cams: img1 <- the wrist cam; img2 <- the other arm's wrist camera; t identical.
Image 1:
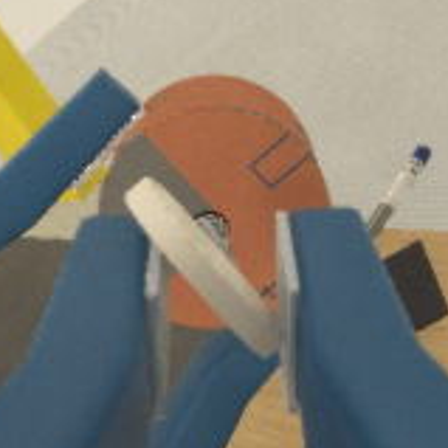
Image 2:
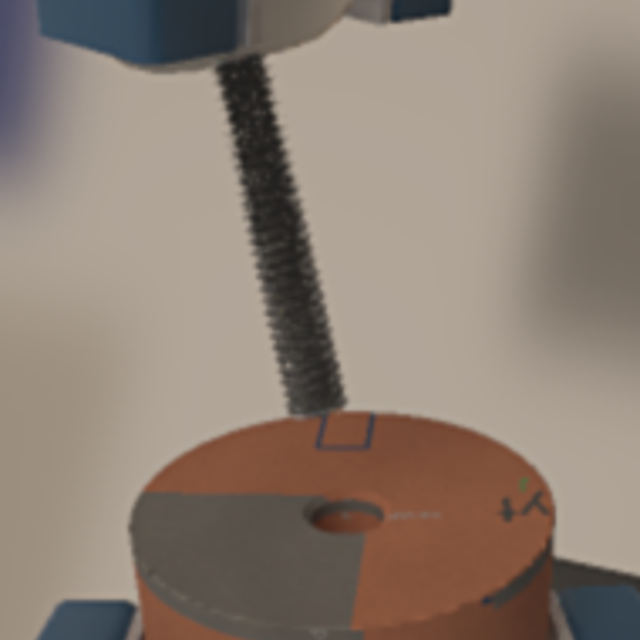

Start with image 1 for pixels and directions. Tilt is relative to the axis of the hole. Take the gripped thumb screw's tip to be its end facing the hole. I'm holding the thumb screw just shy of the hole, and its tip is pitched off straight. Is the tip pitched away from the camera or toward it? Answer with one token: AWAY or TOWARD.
AWAY
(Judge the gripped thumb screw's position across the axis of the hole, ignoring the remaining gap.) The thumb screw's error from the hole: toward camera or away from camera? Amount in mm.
Toward camera, 3.3 mm.
